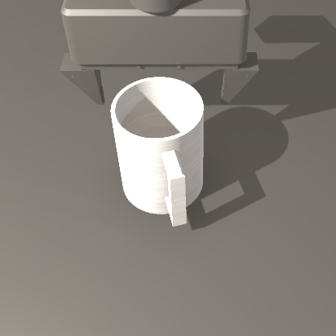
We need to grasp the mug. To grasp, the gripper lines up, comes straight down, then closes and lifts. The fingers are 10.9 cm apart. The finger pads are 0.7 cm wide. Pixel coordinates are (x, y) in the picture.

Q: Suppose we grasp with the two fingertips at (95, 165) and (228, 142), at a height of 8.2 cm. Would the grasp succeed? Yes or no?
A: Yes
